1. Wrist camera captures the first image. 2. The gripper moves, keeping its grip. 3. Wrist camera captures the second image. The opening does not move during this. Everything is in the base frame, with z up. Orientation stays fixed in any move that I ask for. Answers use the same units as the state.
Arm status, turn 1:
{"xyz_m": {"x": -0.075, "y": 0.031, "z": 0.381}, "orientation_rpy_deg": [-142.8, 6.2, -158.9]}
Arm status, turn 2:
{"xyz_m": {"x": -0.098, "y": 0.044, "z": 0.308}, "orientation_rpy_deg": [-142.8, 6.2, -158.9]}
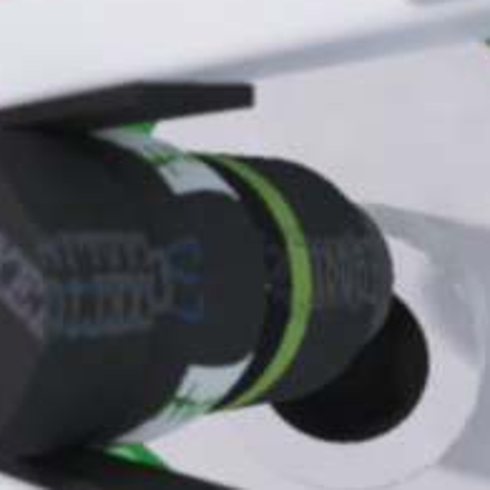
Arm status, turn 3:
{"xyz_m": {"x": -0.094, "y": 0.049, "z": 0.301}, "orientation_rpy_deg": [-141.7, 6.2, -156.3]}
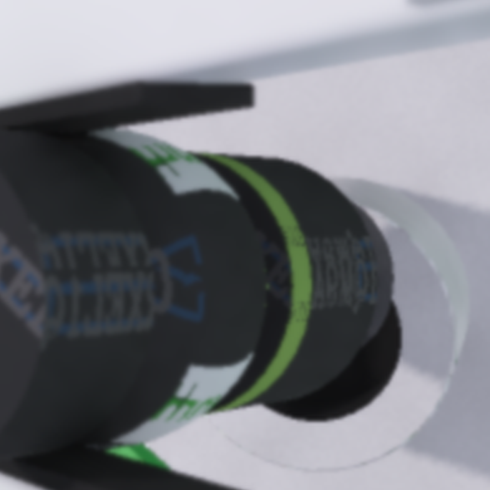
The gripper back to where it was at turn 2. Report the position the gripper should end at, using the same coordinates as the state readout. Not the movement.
{"x": -0.098, "y": 0.044, "z": 0.308}
